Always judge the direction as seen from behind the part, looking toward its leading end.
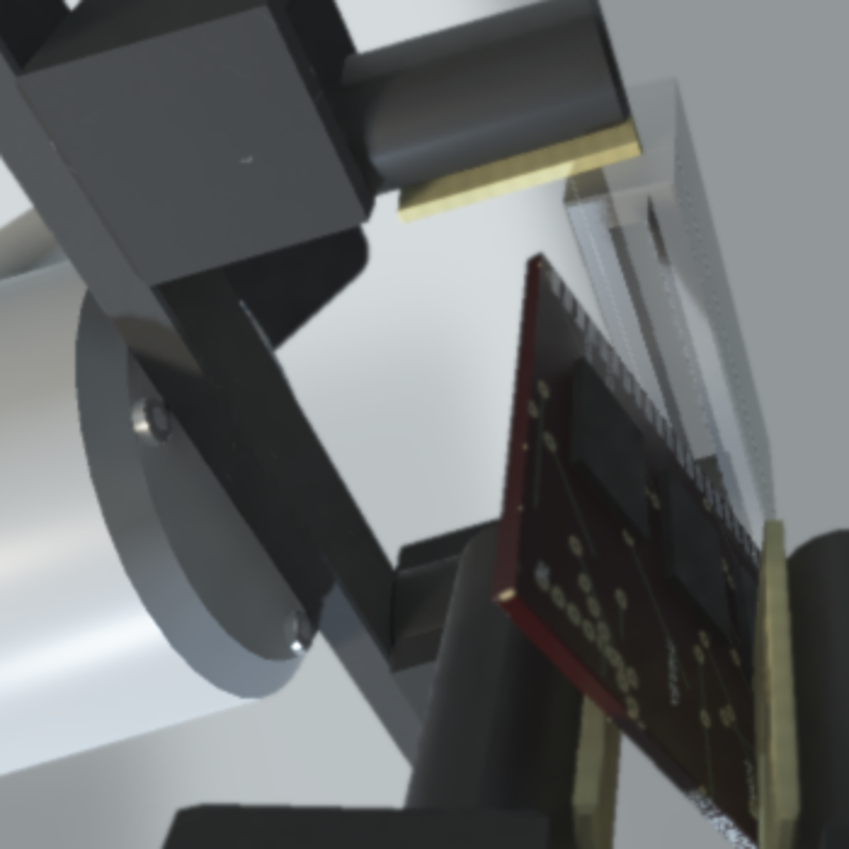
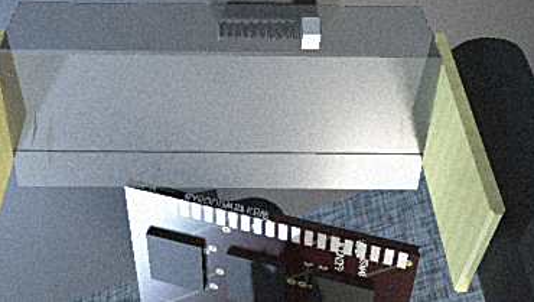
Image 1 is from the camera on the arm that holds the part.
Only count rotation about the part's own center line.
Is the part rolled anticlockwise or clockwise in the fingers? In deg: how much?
anticlockwise, 30°
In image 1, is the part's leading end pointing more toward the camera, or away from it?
away
